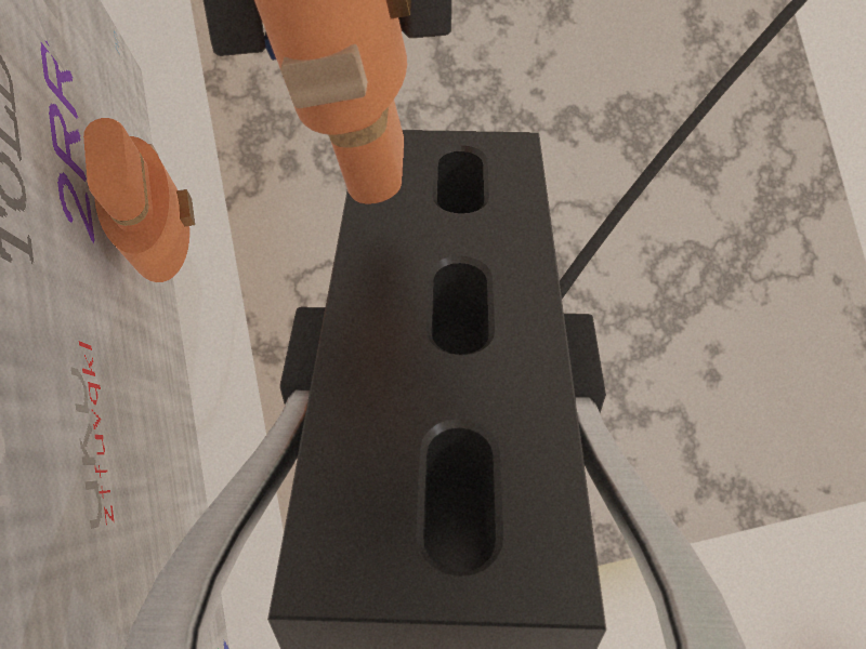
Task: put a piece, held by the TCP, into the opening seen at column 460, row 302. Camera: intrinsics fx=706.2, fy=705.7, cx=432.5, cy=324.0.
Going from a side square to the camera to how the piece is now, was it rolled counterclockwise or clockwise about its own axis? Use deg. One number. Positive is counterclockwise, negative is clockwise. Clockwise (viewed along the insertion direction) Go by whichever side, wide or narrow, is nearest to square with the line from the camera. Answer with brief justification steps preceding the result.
Across its tip, its midline runs from (353, 170) to (402, 163)
Square to the camera, that would run from (354, 174) to (402, 160)
So it's rolled about 13° clockwise
=> -13
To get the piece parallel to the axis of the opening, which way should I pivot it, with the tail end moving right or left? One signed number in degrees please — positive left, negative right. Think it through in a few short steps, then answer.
Tip at (378, 167)
30 mm back along its center line: (332, 11)
If it were straight, that would be at (368, 8)
The difference has a component of 36.4 px left
At about 6.28 px/mm, that's 36.4 / 6.28 = 5.8 mm
Its tail end leans asin(5.8 / 30) = 11° that way, so its tip points right
=> -11
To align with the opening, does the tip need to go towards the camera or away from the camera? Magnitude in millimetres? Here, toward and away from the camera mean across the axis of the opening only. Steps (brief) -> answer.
Tip at (378, 167), opening at (460, 302)
Gap along the axis ≈ 14.8 mm
Pushed straight in, it lands at (381, 227)
Its miss has a component of 75.1 px away from the camera
Scale that way ≈ 3.44 px/mm
Offset = 75.1 / 3.44 = 21.8 mm
=> Towards, 21.8 mm
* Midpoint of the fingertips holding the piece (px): (333, 38)
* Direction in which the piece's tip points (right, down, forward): [0.19, 0.67, 0.72]
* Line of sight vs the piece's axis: 57 deg
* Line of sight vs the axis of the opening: 45 deg
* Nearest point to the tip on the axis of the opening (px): (463, 240)
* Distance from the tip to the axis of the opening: 26.6 mm
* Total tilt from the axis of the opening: 11 deg
